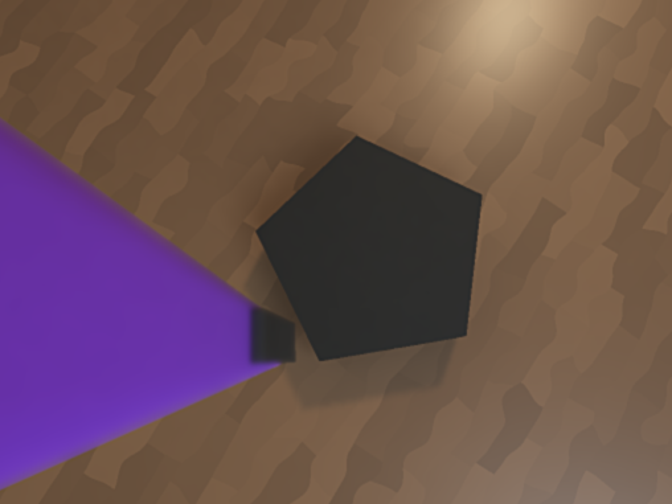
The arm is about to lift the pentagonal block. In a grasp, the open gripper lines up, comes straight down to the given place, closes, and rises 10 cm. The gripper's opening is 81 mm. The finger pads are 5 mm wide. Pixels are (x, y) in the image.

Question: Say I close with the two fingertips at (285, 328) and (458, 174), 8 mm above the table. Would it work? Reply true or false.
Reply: true
